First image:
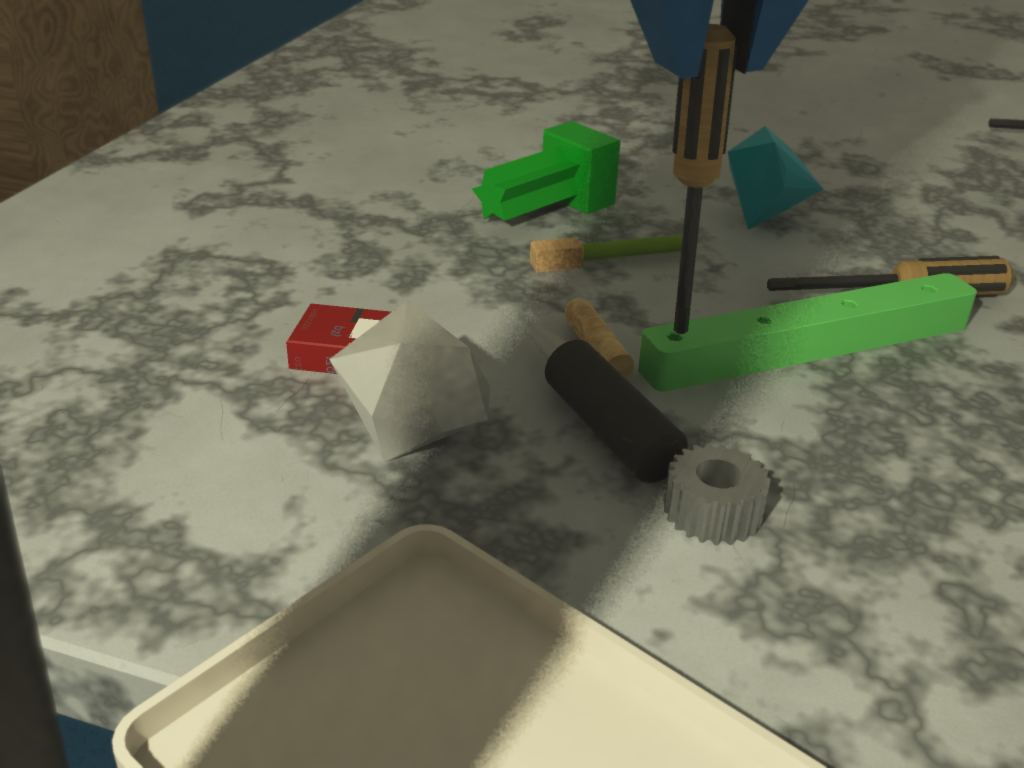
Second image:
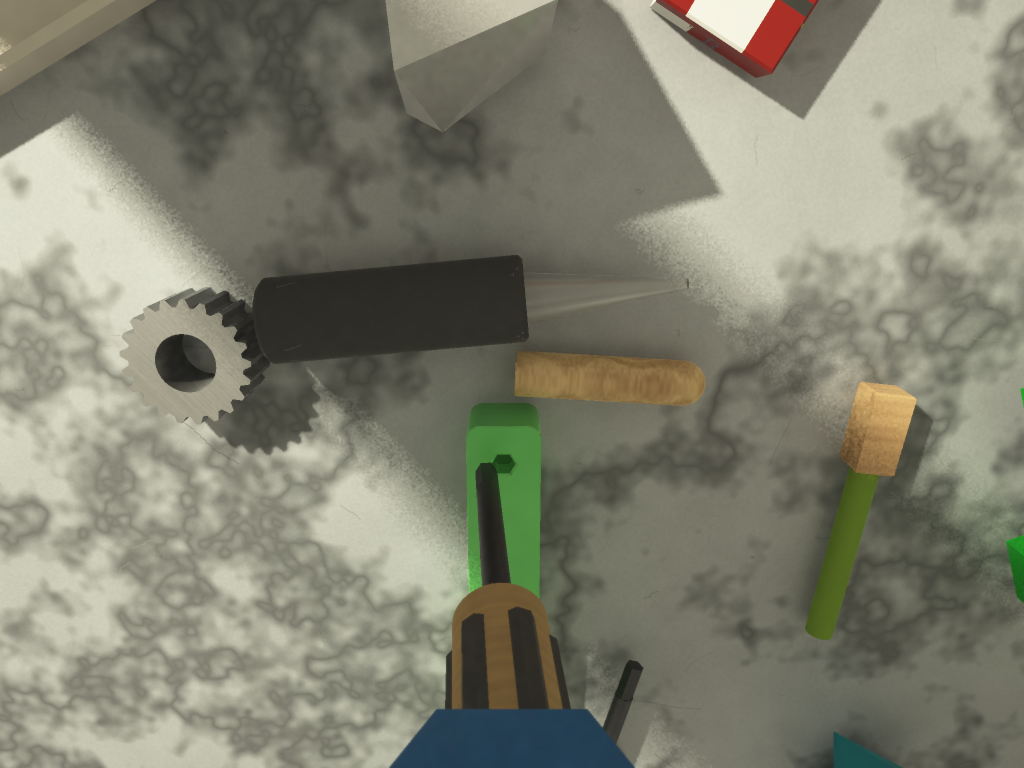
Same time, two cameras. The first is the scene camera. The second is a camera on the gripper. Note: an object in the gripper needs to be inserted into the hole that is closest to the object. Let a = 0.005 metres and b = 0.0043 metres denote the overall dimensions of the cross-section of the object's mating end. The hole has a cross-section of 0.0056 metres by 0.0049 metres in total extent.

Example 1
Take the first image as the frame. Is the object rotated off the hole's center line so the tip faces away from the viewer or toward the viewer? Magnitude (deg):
Toward, 4°
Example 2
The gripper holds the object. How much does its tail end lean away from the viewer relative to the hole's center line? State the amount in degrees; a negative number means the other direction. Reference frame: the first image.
4
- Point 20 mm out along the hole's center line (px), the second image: (502, 504)
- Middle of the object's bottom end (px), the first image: (680, 331)
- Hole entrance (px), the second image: (503, 464)
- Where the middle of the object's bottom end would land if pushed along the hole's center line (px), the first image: (679, 342)
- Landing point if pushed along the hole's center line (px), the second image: (486, 463)
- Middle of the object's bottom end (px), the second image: (486, 470)
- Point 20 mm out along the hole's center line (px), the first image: (681, 286)
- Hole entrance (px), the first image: (674, 336)
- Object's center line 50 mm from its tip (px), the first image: (694, 192)
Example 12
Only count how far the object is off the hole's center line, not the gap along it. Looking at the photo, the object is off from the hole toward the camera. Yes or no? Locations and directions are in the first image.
Yes
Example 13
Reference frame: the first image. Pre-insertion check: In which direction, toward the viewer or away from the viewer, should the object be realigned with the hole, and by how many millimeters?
Away from the viewer, 3.5 mm
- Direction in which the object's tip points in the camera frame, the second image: [-0.07, -0.32, 0.95]
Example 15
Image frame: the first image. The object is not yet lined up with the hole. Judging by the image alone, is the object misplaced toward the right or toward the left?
Toward the right
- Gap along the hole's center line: 4.3 mm
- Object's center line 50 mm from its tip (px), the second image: (497, 600)
